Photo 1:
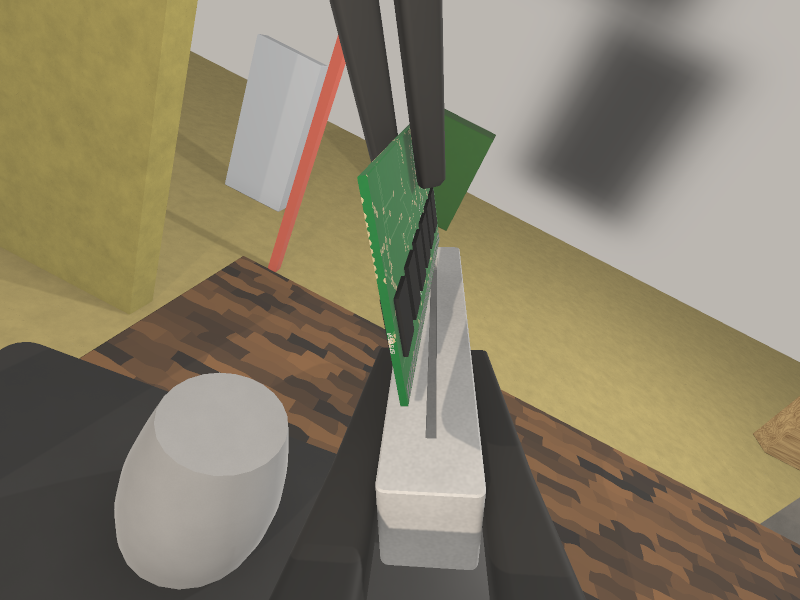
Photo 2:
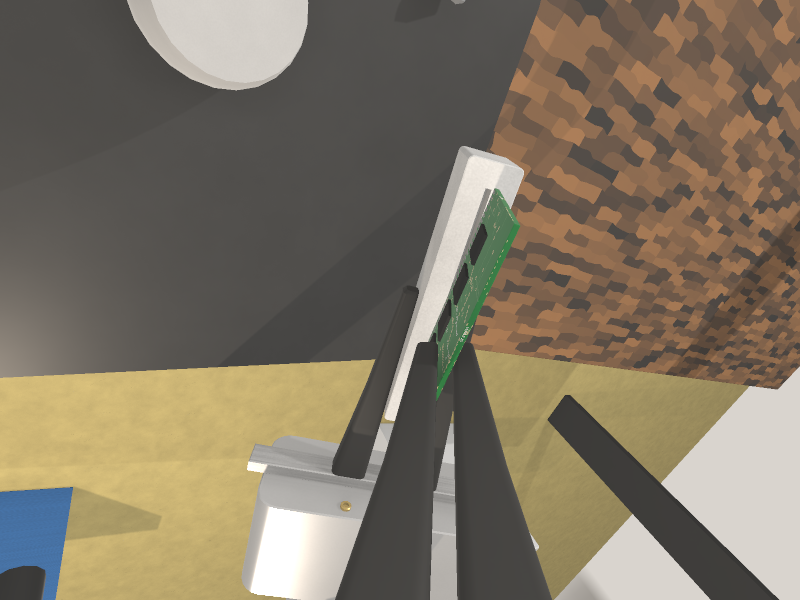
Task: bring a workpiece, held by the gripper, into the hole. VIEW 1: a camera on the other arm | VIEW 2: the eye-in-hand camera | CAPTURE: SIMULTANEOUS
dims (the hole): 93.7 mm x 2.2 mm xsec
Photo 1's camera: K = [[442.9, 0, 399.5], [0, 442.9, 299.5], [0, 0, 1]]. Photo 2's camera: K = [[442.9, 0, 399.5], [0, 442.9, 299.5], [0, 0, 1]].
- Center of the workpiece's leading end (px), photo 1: (426, 297)
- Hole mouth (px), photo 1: (433, 318)
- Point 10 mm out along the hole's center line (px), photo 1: (433, 287)
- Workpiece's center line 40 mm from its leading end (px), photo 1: (407, 156)
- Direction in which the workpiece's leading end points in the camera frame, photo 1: [0.15, 0.88, 0.46]
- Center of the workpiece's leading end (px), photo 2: (444, 308)
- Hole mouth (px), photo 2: (446, 307)
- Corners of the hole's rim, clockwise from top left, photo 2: (483, 193), (489, 195), (416, 398), (411, 397)
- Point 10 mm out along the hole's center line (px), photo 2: (449, 320)
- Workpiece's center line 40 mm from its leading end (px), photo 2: (443, 368)
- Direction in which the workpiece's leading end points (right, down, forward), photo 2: [0.09, -0.41, 0.91]
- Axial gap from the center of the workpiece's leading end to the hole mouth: 6 mm
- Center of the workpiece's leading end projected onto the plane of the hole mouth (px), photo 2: (442, 301)
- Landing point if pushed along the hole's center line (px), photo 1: (426, 314)
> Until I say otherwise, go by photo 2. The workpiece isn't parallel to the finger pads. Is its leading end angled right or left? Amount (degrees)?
0°
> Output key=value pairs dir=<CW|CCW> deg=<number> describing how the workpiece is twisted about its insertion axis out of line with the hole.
dir=CW deg=4
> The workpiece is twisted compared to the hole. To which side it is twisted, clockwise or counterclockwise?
Clockwise
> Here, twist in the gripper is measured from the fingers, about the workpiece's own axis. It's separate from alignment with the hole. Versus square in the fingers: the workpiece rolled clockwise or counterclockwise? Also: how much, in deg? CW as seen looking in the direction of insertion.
Clockwise, 21°
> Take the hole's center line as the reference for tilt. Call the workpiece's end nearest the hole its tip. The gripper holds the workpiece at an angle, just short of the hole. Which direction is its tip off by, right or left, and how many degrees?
Right, 6 degrees
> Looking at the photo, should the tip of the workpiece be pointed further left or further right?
It should be pointed further left.
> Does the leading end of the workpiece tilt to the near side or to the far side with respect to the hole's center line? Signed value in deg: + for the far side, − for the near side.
4
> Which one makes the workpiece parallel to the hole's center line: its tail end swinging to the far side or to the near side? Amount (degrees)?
Far side, 4°
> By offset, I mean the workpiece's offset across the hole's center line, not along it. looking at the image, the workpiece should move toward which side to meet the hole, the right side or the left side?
the right side
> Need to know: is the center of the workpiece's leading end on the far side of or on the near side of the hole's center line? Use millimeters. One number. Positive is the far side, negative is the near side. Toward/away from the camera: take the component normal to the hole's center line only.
-3
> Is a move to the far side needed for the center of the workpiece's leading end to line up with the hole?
Yes
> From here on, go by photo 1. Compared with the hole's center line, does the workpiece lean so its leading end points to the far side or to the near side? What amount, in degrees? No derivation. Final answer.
Near side, 1°
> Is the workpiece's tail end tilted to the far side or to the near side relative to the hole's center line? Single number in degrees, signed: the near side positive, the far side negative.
-1
